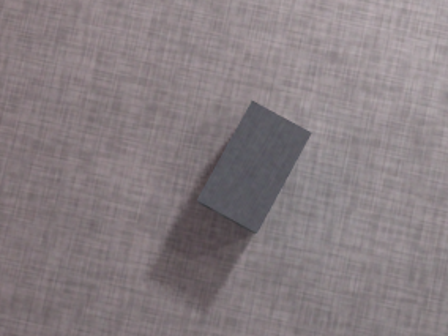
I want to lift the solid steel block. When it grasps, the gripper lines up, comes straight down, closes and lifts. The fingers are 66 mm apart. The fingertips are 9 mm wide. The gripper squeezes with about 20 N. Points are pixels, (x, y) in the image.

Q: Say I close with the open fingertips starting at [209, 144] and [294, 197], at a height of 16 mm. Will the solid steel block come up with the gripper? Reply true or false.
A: true
